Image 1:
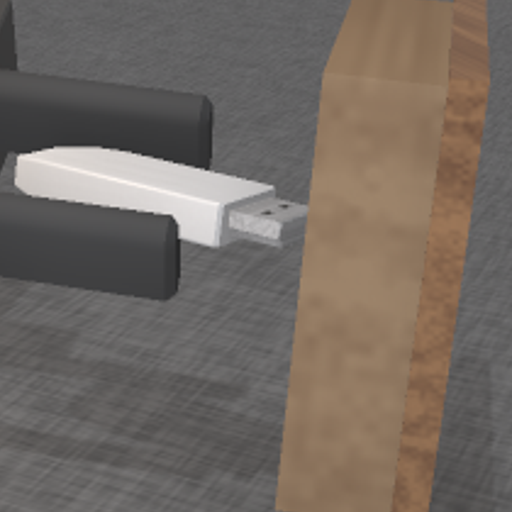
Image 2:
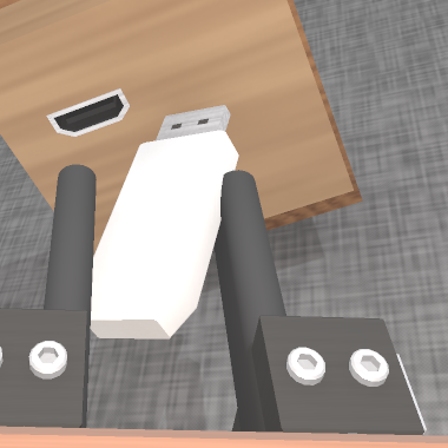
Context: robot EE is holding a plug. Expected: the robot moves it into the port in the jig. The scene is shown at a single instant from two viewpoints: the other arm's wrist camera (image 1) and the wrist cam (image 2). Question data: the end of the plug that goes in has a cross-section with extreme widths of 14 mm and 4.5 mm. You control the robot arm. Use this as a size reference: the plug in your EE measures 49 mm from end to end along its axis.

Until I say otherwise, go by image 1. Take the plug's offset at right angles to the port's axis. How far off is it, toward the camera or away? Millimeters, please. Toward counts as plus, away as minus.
+17.9 mm
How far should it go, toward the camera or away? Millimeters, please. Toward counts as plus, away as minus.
-17.9 mm
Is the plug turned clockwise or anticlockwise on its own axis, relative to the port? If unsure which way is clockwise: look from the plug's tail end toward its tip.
anticlockwise
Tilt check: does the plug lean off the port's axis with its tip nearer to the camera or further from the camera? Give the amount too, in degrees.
19.9 deg nearer
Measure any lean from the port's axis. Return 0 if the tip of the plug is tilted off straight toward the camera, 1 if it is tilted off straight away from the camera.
0
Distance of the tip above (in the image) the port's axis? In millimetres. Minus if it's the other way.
-13.9
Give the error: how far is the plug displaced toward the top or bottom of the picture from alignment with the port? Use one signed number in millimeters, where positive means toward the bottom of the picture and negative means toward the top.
+13.9 mm
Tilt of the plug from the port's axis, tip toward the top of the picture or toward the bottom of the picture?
down
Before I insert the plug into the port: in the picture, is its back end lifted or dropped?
Lifted
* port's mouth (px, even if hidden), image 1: (331, 147)
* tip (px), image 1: (298, 229)
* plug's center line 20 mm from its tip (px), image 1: (188, 202)
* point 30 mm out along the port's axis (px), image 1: (155, 125)
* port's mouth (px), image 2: (90, 115)
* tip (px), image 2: (199, 117)
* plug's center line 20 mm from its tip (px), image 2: (174, 190)
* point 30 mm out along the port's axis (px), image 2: (85, 217)
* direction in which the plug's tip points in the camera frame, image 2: [0.30, -0.66, 0.69]
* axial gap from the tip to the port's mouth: 2.6 mm
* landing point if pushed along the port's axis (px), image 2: (198, 110)
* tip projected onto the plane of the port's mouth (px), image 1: (315, 231)
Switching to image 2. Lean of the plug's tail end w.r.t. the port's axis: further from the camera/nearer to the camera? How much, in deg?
8.0 deg further
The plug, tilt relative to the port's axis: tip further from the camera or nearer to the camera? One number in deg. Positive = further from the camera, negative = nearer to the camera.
-8.0
